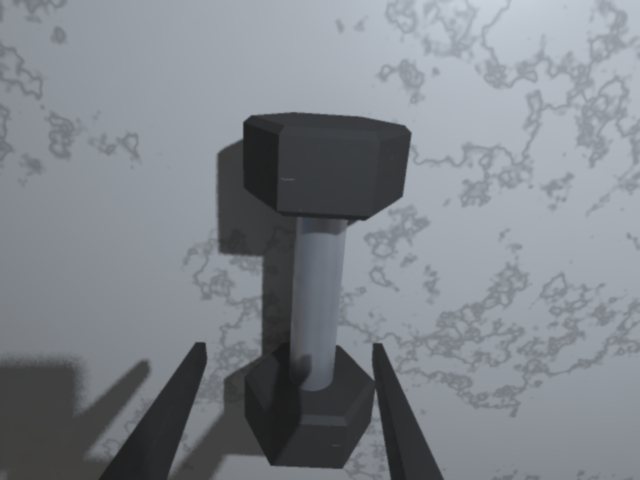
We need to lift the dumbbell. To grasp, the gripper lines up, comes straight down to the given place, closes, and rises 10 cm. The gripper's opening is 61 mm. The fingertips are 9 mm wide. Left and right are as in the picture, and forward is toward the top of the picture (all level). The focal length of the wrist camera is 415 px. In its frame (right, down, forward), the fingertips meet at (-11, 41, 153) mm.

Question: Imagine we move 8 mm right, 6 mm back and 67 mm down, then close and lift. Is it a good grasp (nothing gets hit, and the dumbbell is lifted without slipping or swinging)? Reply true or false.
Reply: true

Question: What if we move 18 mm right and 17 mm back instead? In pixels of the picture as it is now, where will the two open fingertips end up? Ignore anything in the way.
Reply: (257, 387) and (416, 388)
